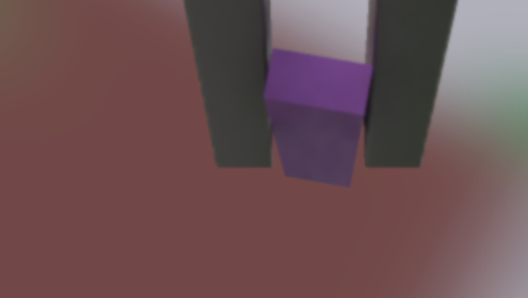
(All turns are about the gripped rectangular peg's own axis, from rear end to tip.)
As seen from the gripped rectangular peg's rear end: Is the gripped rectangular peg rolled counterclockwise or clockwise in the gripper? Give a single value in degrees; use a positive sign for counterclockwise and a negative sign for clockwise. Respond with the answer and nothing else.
-10
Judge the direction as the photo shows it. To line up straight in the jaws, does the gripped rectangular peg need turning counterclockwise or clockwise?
counterclockwise
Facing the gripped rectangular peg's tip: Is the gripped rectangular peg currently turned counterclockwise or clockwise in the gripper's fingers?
counterclockwise
